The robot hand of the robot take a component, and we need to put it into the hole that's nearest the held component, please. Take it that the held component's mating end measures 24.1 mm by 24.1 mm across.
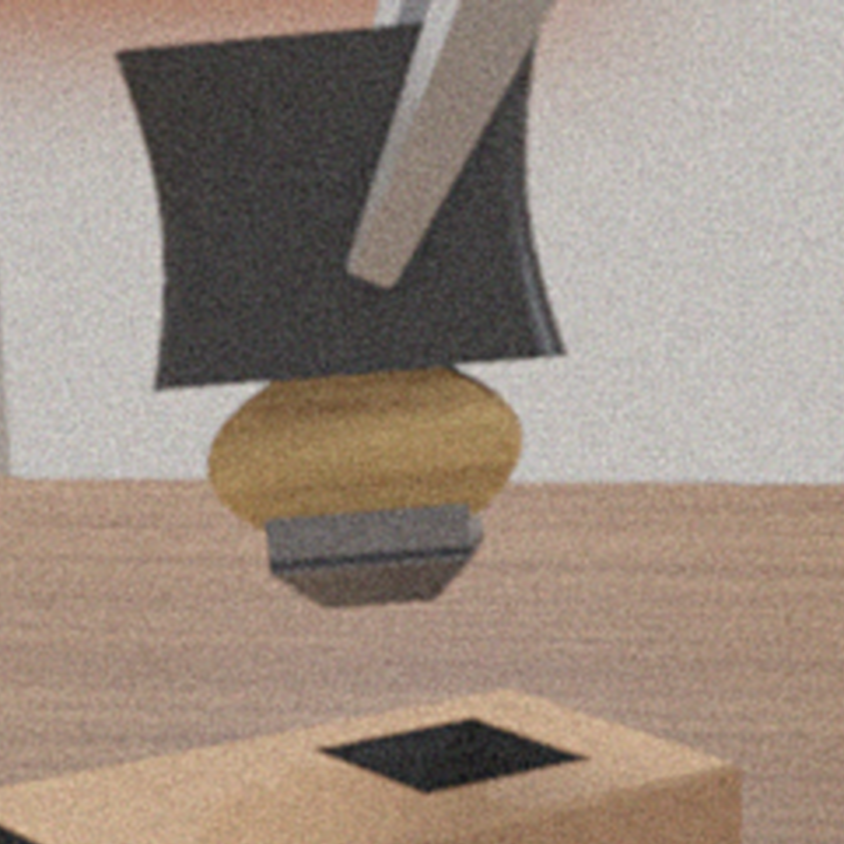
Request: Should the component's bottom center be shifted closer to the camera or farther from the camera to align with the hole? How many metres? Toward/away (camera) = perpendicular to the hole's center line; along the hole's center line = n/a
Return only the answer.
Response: Closer, 0.010 m
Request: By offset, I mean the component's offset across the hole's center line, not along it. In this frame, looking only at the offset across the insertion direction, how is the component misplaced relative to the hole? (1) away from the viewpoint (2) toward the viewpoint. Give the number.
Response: 1
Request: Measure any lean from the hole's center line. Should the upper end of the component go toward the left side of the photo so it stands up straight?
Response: No
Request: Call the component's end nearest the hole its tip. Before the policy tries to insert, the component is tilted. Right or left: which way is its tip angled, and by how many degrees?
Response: Right, 4 degrees
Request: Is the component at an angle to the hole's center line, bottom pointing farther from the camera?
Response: No
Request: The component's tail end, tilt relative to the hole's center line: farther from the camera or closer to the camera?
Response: Farther
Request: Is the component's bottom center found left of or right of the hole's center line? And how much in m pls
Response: Left, 0.008 m
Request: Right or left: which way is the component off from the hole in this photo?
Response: It's off to the left.
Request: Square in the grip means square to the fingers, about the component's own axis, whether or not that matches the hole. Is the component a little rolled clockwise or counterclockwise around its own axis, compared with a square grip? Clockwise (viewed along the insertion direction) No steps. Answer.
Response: Clockwise
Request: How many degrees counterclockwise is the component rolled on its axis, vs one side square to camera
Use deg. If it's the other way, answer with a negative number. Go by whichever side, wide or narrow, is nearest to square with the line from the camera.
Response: -6
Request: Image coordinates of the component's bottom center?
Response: (384, 599)
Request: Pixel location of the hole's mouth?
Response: (450, 754)
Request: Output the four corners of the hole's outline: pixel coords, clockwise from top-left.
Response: (309, 749), (472, 716), (593, 758), (426, 795)
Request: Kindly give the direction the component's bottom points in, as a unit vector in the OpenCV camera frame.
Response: [0.08, 0.97, 0.22]
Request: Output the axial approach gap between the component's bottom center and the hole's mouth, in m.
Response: 0.017 m
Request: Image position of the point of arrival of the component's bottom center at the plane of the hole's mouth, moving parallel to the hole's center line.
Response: (388, 733)
